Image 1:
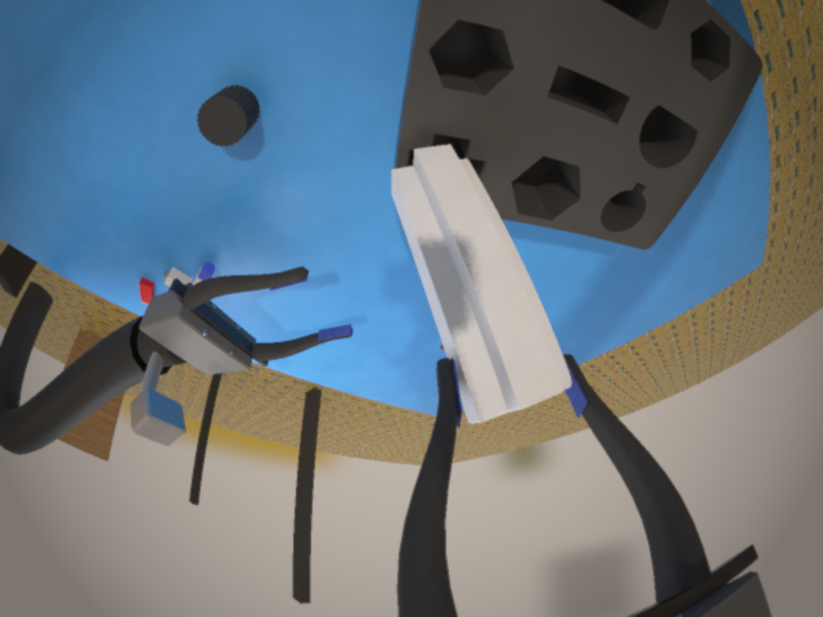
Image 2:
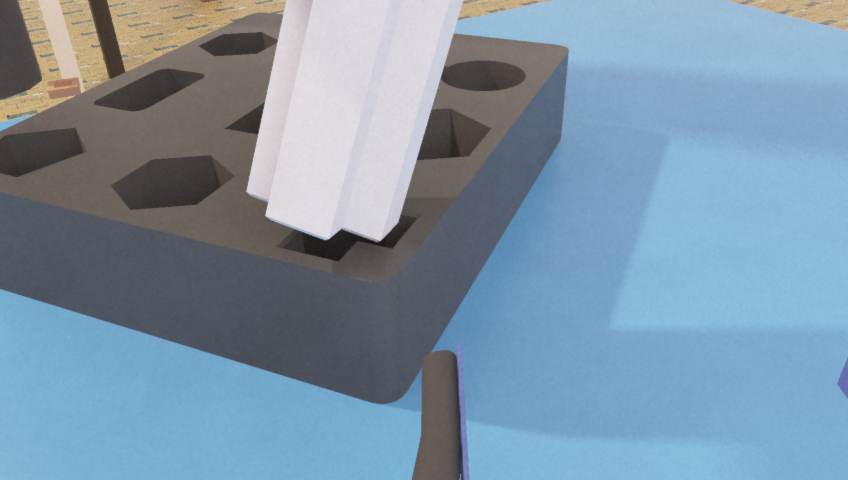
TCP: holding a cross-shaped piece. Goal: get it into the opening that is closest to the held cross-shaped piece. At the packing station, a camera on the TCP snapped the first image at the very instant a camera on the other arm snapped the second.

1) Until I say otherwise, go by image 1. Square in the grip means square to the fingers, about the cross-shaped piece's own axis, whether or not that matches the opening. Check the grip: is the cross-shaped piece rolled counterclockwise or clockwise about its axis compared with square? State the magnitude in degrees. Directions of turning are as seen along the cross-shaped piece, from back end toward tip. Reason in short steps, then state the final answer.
Across its tip, its midline runs from (393, 180) to (462, 169)
Square in the fingers, that would run from (393, 181) to (462, 168)
So it's rolled about 2° clockwise
Answer: 2° clockwise

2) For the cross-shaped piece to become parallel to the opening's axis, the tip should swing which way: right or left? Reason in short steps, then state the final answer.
Tip at (428, 174)
50 mm back along its center line: (462, 251)
If it were straight, that would be at (435, 236)
The difference has a component of 25.7 px right
At about 2.34 px/mm, that's 25.7 / 2.34 = 11.0 mm
Its back end leans asin(11.0 / 50) = 13° that way, so its tip points left
Answer: Right

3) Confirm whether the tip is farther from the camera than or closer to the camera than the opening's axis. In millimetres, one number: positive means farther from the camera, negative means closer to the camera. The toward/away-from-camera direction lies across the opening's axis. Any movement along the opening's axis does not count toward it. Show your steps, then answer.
Image 1: tip at (428, 174), opening at (445, 170)
Image 2: tip at (323, 211), opening at (343, 217)
Let g be the gap along the axis, d the offset away from image 1's camera, and s the offset to the right in image 1
s ≈ -9.1 mm
In image 1 it looks 0.4 mm out along the axis: 0.51 g + 0.86 d + 0.04 s = 0.4
In image 2 it looks 2.2 mm out along the axis: 0.86 g - 0.12 d + 0.5 s = 2.2
Solving: g = 7.4 mm, d = -3.5 mm
Answer: -3.5

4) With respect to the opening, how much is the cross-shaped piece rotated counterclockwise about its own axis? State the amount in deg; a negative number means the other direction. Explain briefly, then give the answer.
Across its tip, its midline runs from (393, 180) to (462, 169)
Matched to the opening, that would run from (393, 176) to (461, 173)
So it's rolled about 8° counterclockwise
Answer: 8

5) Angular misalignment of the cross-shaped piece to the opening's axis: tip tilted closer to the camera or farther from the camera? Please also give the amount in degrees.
17° closer

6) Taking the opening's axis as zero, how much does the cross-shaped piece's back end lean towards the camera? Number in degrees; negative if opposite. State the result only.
-17
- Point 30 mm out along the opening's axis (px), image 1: (451, 201)
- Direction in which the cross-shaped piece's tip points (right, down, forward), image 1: [-0.28, -0.89, 0.35]
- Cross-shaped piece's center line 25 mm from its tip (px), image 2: (344, 129)
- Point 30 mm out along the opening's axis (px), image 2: (334, 126)
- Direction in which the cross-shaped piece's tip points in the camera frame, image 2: [-0.28, 0.89, 0.35]
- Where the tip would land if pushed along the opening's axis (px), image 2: (326, 233)
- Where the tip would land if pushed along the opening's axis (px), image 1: (427, 167)

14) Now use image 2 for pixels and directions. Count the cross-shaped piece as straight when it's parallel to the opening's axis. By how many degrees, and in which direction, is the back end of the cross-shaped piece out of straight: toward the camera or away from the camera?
9°, away from the camera

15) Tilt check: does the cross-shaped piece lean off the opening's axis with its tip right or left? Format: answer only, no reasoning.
Left

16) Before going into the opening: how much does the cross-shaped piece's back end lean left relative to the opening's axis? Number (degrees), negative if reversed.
-19
